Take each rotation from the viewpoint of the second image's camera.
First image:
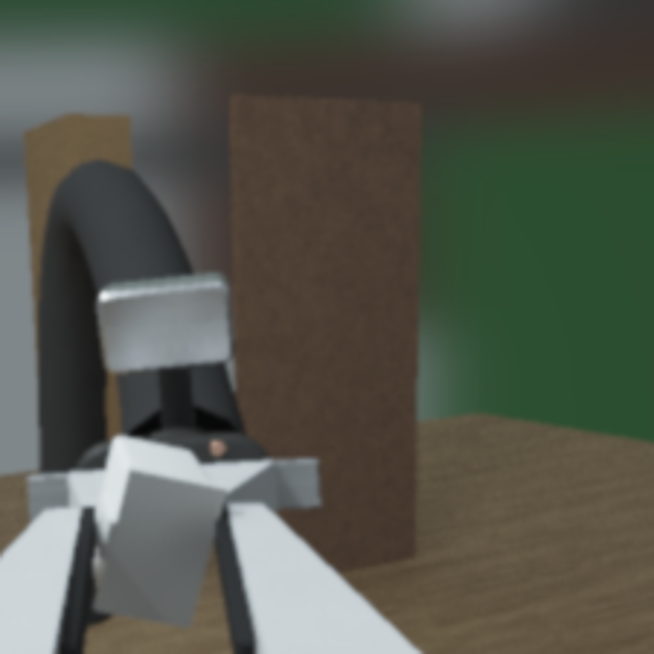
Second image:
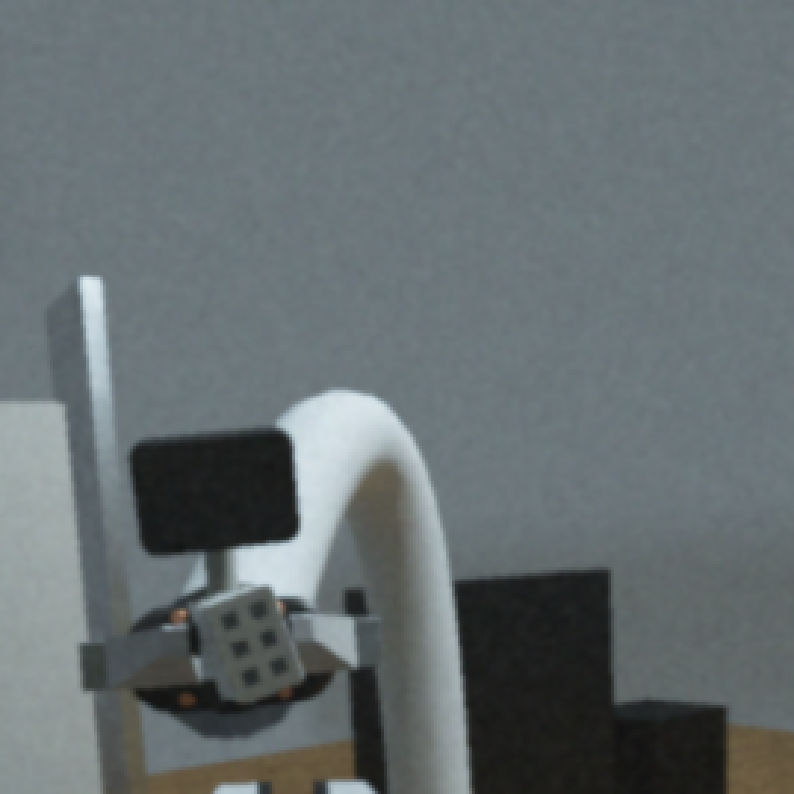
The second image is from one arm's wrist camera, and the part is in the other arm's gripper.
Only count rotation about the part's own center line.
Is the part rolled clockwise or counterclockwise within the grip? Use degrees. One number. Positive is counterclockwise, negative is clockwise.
15
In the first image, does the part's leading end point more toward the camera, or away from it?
Away
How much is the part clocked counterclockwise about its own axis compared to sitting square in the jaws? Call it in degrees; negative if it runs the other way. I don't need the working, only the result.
15
